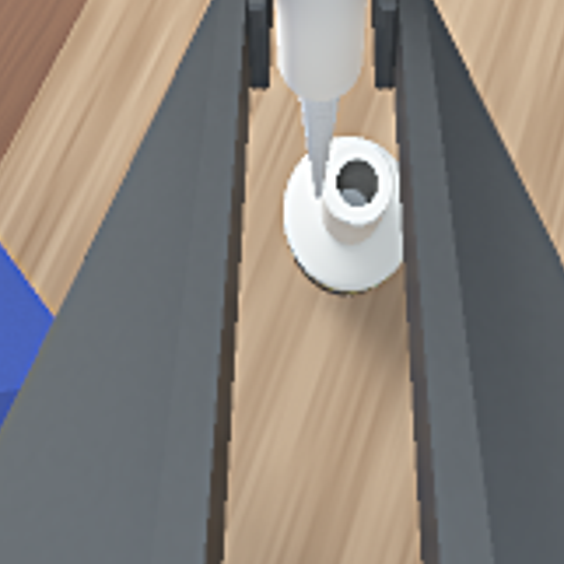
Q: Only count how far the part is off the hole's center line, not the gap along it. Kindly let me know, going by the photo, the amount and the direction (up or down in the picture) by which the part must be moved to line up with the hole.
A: Up, 3.0 mm
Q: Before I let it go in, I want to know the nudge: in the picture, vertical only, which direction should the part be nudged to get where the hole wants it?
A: Up
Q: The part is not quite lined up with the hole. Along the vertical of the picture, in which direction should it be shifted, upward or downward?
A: Upward
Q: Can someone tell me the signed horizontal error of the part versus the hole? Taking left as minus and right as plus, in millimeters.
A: -6.5 mm
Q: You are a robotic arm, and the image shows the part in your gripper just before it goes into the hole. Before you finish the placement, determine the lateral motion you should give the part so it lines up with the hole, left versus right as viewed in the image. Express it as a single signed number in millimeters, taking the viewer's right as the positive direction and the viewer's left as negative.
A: +6.5 mm
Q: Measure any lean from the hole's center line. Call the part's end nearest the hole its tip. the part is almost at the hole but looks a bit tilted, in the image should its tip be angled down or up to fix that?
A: its tip should be angled up.
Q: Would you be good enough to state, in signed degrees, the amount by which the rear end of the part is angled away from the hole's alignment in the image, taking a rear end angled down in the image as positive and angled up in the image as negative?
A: -11.7°
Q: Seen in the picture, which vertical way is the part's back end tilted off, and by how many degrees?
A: Up, 11.7°
